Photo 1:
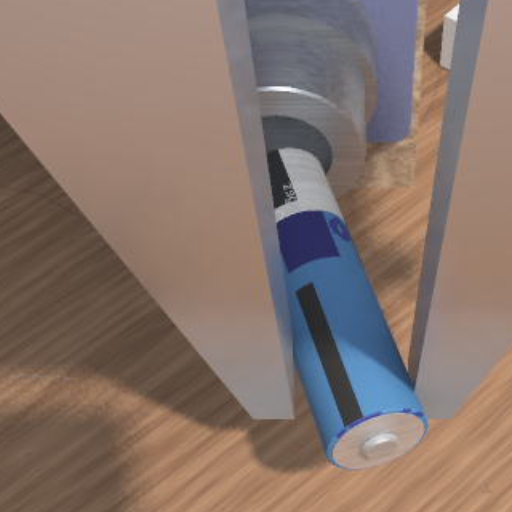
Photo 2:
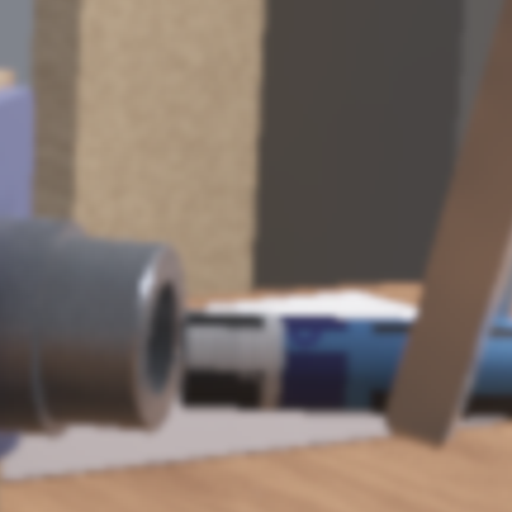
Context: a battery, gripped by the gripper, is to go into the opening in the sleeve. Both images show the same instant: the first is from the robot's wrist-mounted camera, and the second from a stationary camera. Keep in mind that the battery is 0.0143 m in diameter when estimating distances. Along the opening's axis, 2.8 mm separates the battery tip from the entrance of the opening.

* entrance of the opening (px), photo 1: (279, 156)
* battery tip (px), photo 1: (279, 181)
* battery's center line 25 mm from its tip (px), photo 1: (324, 300)
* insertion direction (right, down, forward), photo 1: [0.00, -0.83, 0.55]
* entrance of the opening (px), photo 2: (162, 338)
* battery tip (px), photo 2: (181, 358)
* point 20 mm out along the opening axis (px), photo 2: (300, 351)
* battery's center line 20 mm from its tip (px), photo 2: (321, 363)
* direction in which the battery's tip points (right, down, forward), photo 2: [-1.00, -0.04, -0.04]
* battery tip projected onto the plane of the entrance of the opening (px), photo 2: (161, 357)
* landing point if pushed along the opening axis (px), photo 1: (279, 168)
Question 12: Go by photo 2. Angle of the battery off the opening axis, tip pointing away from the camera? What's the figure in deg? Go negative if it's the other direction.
-17
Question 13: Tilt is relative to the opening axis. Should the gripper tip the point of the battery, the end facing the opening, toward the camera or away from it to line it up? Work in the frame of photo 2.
Away from it
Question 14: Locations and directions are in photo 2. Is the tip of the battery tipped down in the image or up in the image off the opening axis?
down
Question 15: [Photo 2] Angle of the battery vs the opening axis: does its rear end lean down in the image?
no
